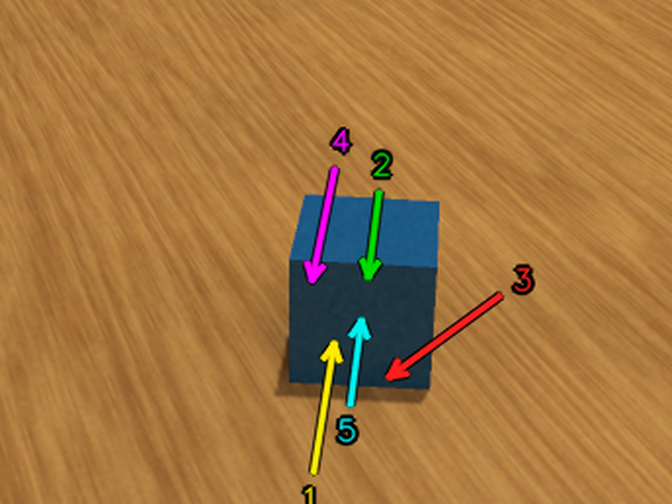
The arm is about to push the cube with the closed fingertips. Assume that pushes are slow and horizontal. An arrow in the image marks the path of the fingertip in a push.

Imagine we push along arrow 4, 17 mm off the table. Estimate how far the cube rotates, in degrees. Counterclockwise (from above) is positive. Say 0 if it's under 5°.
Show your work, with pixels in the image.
The push goes from (334, 169) to (312, 280).
In the image, it goes mostly down.
The center of mass is at (366, 290). Projected to the push's height, it's at (366, 283).
The push's line passes left of the center of mass.
Pushing down, left of the center of mass, turns it counterclockwise.
Answer: 47
